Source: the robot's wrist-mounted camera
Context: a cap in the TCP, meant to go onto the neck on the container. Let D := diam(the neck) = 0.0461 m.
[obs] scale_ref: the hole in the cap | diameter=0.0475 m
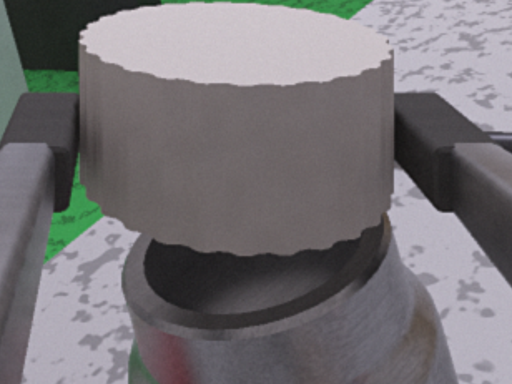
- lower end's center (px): [231, 170]
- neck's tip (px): [250, 236]
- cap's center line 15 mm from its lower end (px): [231, 82]
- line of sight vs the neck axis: 61°
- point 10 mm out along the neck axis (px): [234, 179]
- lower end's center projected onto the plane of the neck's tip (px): [250, 236]
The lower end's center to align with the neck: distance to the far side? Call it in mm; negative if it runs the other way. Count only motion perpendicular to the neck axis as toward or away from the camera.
-0.2
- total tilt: 16°
